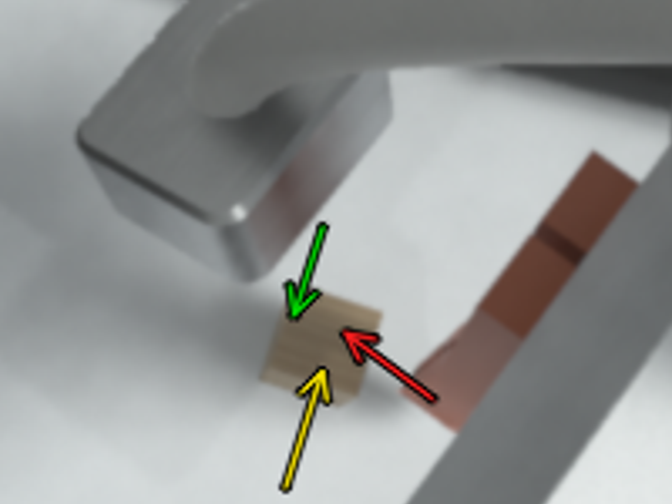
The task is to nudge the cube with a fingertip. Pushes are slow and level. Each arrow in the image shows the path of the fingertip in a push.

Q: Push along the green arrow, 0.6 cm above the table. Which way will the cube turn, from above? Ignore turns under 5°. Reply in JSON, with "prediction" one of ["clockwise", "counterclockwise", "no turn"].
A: {"prediction": "counterclockwise"}
